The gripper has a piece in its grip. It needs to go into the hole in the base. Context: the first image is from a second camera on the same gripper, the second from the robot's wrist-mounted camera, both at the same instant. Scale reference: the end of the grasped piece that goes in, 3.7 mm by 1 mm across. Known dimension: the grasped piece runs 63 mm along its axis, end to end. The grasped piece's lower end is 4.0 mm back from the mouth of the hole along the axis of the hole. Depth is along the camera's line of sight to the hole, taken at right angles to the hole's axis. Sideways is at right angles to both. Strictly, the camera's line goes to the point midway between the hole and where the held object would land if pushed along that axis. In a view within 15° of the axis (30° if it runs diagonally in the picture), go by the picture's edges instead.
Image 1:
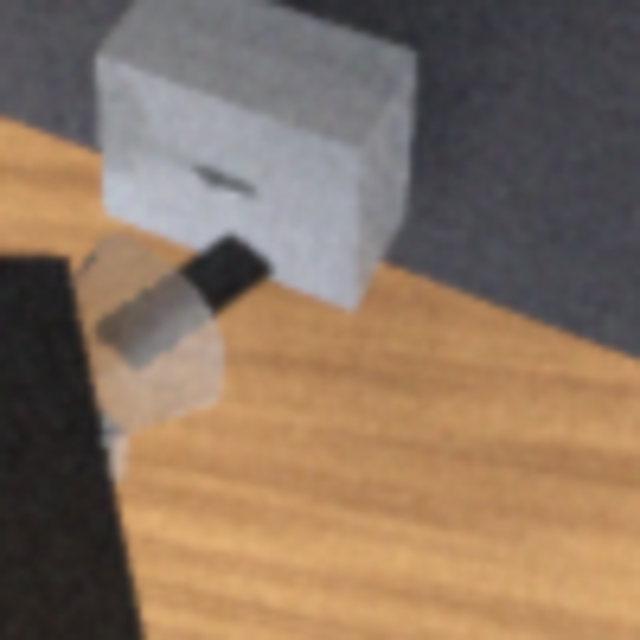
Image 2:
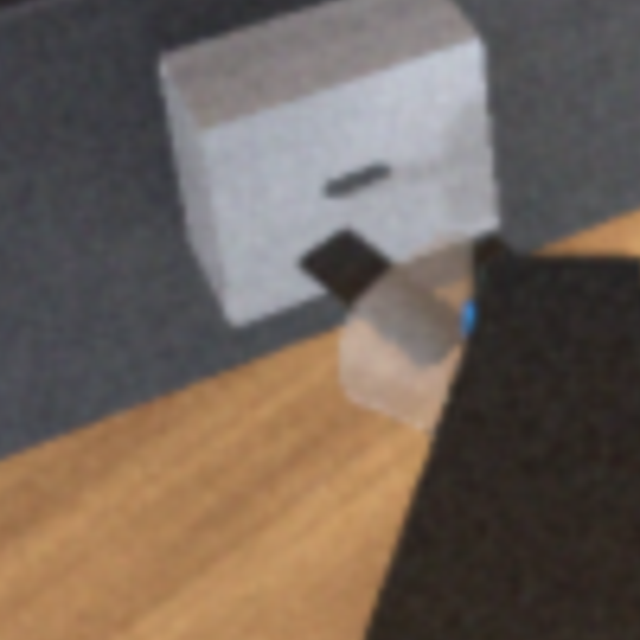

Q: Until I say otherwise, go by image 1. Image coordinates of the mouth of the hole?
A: (225, 184)

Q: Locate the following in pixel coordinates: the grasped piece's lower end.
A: (251, 253)

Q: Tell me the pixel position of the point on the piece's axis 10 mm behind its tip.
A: (117, 346)

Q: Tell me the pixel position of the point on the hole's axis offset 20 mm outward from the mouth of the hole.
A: (52, 461)

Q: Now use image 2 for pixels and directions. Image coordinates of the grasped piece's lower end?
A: (323, 247)

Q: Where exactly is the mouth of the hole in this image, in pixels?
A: (357, 181)

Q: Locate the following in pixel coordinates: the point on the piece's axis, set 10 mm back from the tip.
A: (448, 345)

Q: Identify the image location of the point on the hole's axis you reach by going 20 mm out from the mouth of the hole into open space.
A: (503, 405)

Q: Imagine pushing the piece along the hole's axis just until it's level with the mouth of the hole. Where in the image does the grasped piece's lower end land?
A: (299, 206)

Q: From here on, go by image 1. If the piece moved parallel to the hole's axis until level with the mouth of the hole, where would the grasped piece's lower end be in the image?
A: (281, 202)

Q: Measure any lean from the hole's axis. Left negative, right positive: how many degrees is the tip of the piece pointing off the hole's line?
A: 20°

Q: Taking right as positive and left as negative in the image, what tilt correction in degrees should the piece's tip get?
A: -20°

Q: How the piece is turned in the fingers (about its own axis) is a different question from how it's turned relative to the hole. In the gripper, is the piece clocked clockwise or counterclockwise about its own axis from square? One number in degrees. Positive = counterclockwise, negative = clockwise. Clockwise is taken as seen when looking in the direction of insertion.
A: 0

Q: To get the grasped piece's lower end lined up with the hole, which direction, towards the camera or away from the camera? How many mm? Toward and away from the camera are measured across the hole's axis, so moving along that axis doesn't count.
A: Away, 1 mm

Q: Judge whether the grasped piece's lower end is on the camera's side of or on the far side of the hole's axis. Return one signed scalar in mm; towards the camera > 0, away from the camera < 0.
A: 1

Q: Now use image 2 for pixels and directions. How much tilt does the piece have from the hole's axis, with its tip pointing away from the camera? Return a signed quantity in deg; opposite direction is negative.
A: -13

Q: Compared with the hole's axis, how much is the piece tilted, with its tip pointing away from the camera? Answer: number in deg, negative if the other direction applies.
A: -13
